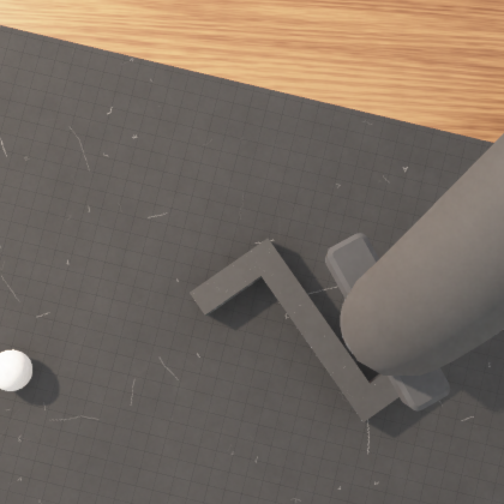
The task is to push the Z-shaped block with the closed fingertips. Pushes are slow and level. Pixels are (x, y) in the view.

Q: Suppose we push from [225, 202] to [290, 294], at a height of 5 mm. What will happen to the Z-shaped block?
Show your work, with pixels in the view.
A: In the view, it goes mostly down.
The center of mass is at [314, 329].
The push's line passes through the center of mass.
Pushing down, through the center of mass, slides it with almost no turn.
Answer: It slides along with almost no turn.
